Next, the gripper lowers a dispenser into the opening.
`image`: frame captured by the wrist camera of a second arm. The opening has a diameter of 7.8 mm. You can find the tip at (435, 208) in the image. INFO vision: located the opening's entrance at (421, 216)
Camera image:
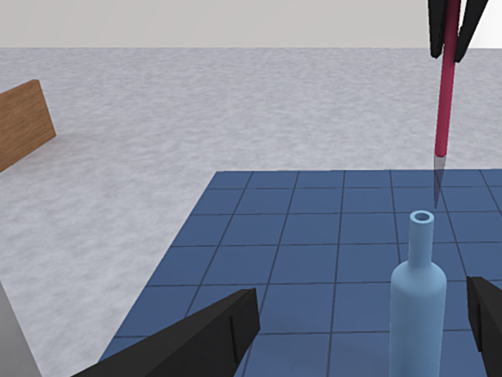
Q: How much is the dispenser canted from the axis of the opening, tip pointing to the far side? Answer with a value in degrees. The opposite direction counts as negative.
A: -8
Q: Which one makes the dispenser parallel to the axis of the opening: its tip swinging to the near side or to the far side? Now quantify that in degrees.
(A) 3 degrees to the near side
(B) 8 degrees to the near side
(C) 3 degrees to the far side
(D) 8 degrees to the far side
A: D
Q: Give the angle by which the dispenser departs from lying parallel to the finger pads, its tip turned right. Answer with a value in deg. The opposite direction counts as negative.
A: 7
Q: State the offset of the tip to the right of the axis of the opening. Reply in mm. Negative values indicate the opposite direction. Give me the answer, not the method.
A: 6
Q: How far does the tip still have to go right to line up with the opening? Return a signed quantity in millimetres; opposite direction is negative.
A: -6
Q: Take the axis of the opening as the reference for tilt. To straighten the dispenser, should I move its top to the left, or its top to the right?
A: Top to the left
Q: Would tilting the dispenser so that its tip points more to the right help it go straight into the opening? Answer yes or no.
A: yes
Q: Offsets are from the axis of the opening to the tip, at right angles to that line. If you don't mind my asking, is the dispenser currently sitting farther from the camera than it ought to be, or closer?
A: closer
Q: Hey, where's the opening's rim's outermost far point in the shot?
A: (422, 212)
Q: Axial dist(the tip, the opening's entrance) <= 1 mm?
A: No
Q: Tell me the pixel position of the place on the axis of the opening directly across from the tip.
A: (422, 202)
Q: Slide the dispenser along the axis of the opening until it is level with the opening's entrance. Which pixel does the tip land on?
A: (434, 222)
